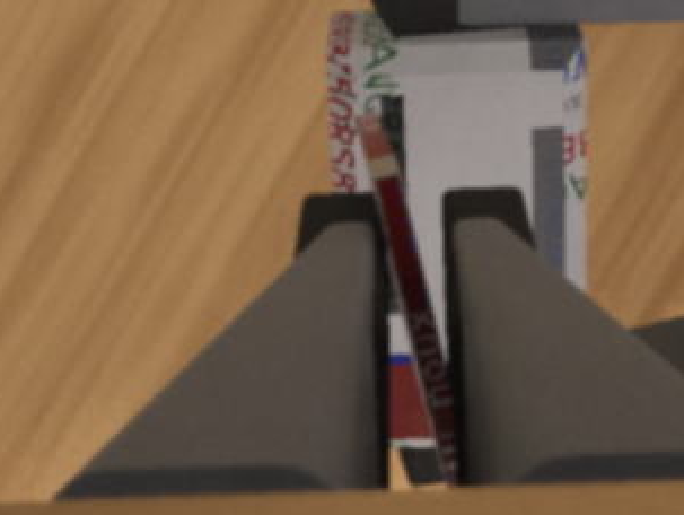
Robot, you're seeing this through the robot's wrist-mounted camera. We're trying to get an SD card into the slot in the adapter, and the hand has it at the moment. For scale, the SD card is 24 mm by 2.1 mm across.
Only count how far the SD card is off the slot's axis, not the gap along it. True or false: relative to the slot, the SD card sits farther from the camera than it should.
False

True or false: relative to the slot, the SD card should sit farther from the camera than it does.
True

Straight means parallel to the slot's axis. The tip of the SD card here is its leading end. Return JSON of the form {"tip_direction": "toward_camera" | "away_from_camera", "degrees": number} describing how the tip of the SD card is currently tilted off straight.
{"tip_direction": "away_from_camera", "degrees": 11}

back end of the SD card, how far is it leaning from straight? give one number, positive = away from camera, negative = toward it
-11°

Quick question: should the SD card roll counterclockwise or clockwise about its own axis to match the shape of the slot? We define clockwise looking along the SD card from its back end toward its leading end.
Clockwise

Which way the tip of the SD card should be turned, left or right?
It should be turned to the right.

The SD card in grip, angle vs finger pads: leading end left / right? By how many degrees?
4 degrees left

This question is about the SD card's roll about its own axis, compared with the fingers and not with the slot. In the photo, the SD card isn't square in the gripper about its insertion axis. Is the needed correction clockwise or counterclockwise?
Clockwise
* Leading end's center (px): (393, 235)
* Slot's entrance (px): (396, 207)
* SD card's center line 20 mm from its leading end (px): (410, 290)
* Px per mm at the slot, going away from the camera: 9.0
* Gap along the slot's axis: 12.1 mm
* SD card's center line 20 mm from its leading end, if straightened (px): (394, 337)
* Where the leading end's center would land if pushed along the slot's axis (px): (393, 187)
